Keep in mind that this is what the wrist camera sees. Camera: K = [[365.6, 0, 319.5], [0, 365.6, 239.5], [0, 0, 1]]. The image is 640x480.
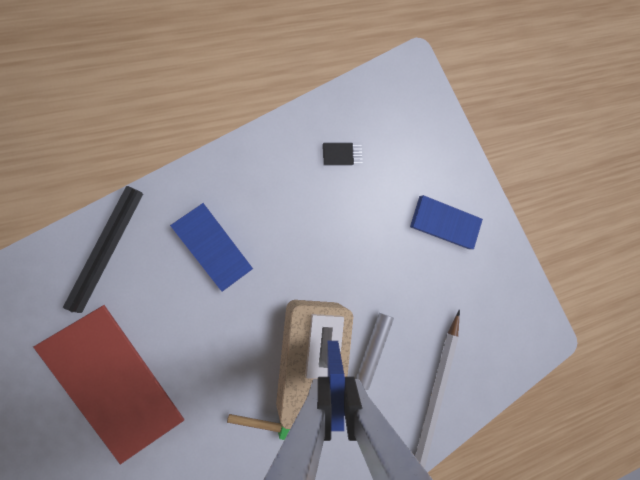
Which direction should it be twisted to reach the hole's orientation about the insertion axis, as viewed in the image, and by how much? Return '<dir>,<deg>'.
clockwise,6
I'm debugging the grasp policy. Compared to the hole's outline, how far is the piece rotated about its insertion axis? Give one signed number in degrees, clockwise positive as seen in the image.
-6°
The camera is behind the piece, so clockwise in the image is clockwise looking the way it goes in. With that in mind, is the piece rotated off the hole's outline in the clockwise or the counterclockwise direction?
It's rotated off in the counterclockwise direction.
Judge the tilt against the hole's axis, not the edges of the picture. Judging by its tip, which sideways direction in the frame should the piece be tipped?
Left
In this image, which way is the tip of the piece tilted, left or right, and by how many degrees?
Right, 13 degrees
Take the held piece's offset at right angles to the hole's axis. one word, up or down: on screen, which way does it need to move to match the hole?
up
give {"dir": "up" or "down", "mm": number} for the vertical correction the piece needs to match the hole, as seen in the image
{"dir": "up", "mm": 3.1}
